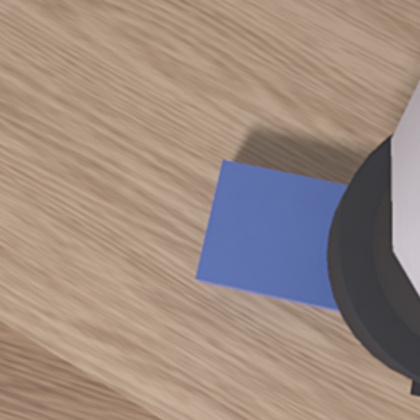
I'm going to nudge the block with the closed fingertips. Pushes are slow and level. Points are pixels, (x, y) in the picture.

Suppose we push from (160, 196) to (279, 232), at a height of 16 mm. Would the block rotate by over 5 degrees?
No

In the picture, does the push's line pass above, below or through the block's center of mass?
Through it

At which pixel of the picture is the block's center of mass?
(287, 238)
